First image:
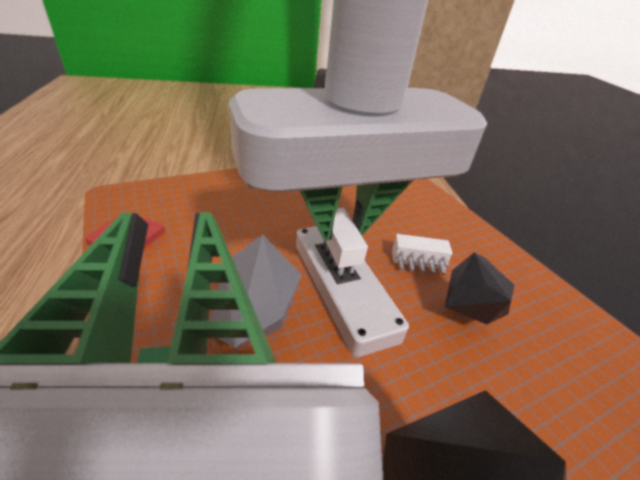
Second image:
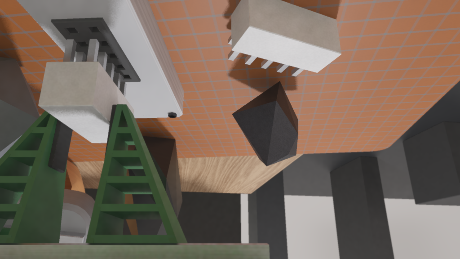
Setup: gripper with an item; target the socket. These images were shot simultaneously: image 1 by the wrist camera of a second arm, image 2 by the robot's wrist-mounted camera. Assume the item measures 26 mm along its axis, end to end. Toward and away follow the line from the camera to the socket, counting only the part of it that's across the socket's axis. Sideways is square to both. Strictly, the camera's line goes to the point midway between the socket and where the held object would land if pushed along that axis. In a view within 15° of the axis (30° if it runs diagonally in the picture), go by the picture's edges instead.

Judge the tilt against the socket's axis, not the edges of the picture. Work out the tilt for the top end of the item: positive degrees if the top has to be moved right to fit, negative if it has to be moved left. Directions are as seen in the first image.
-1.7°

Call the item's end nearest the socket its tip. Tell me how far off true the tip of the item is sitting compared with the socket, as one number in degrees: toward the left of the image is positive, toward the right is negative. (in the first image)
1.7°

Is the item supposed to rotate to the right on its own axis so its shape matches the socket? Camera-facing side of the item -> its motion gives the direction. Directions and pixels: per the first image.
Yes

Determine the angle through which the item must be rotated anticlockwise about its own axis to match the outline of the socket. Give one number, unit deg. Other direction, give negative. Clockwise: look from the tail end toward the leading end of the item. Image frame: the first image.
3.2

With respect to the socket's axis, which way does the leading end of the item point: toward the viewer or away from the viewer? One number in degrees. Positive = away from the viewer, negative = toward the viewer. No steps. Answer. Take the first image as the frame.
2.2

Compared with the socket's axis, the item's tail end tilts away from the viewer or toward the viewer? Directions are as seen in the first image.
Toward

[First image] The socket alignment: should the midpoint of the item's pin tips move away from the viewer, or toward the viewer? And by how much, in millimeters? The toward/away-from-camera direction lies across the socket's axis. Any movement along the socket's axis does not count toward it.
Toward, 0.2 mm

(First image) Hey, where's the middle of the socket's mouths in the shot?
(336, 260)

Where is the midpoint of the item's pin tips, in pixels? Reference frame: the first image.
(337, 256)

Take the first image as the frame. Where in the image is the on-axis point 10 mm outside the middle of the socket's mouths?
(338, 249)

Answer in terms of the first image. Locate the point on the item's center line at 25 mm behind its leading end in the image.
(343, 228)

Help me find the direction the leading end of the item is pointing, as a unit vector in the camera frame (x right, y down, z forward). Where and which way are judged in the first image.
[-0.11, 0.75, 0.66]

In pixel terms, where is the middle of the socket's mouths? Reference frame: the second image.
(102, 56)

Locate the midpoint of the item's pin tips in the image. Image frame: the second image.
(100, 64)

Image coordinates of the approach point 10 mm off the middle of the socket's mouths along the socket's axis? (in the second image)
(98, 78)

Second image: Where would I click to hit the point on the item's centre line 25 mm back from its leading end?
(92, 123)

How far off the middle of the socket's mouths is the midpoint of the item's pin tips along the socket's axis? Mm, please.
3.8 mm

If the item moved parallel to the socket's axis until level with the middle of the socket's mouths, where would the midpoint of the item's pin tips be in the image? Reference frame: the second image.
(101, 56)

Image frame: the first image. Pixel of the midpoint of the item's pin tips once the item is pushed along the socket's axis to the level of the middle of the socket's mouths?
(336, 260)

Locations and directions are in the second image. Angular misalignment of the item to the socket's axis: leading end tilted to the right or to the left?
Left
